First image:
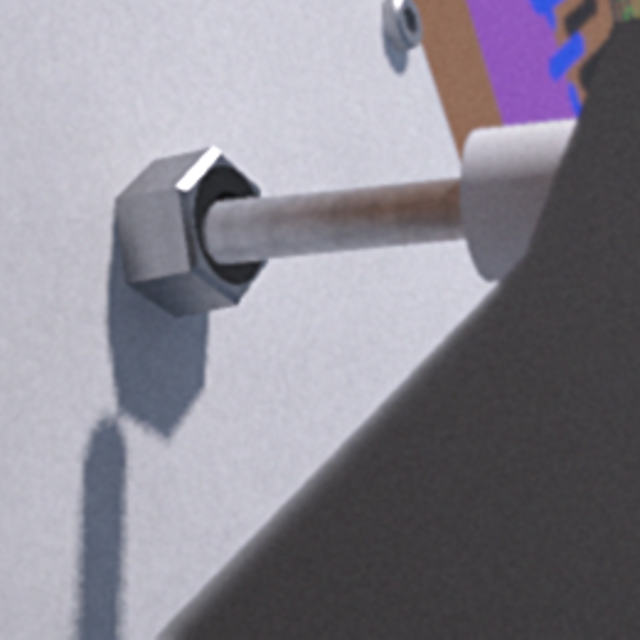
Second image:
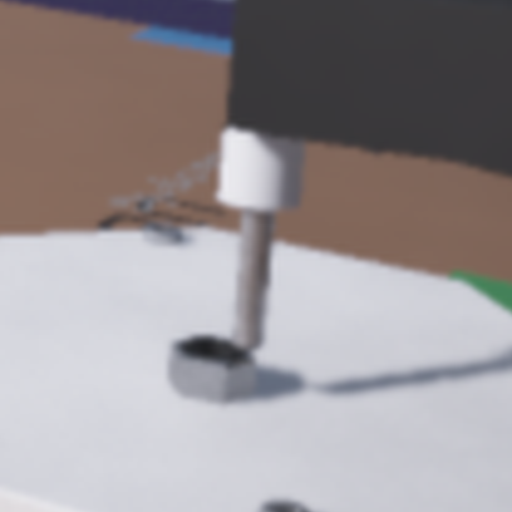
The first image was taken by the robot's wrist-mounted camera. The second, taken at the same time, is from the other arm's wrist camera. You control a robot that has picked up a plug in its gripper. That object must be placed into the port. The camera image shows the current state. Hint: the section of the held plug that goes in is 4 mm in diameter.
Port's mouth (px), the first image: (230, 224)
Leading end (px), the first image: (213, 233)
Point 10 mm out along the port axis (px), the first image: (366, 196)
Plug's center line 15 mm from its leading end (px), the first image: (439, 210)
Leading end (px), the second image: (247, 347)
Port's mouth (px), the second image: (213, 348)
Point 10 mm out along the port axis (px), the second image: (218, 271)
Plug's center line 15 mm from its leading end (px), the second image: (257, 225)
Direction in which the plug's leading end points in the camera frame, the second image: [-0.08, 1.00, 0.05]
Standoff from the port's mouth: 2 mm
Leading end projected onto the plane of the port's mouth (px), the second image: (246, 361)
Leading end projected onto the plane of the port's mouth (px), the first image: (189, 238)
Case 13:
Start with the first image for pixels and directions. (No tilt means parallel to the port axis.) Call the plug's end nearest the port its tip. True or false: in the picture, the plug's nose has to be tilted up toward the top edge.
False
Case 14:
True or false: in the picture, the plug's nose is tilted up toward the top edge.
True
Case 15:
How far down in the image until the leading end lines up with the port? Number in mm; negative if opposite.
0
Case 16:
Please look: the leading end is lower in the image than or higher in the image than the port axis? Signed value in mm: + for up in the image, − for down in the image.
0
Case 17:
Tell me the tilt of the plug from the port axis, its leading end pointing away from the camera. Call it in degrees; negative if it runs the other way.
-4
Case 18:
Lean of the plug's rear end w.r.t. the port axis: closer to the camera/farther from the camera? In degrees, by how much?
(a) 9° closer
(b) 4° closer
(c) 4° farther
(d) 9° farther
c
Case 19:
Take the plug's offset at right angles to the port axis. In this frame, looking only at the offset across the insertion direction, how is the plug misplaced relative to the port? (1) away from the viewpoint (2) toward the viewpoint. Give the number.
2
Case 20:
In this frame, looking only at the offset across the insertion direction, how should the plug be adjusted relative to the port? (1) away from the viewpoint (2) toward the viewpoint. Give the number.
1
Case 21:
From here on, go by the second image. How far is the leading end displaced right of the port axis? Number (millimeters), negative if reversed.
+4
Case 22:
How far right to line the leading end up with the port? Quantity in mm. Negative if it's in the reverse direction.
-4
